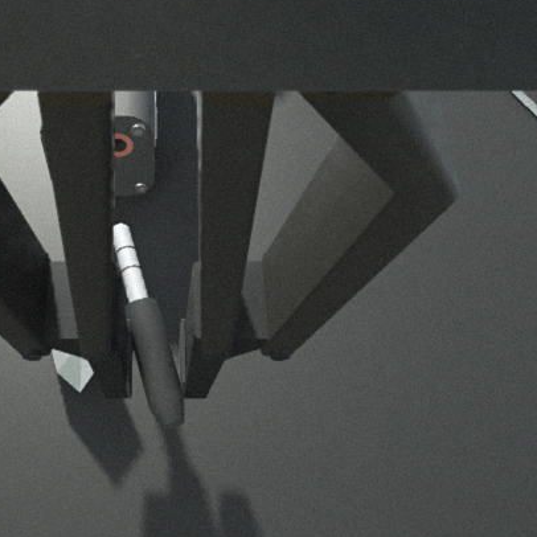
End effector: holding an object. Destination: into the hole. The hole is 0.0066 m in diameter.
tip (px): [119, 228]
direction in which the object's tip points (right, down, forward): [-0.25, -0.91, 0.33]
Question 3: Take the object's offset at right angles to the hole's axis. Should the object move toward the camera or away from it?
away
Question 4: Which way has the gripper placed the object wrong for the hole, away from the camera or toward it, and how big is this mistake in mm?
Toward the camera, 3.8 mm.
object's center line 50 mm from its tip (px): [155, 363]
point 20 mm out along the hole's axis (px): [116, 186]
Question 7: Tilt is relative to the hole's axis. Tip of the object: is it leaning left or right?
Left.
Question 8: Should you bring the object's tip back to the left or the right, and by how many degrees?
The right, 15°
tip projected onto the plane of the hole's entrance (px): [123, 137]
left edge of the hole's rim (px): [109, 144]
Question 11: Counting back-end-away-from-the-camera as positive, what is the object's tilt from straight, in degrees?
4 degrees
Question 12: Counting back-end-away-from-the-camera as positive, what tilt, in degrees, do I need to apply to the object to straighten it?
-4 degrees
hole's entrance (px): [118, 145]
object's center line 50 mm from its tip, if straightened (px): [113, 361]
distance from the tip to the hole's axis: 4.2 mm
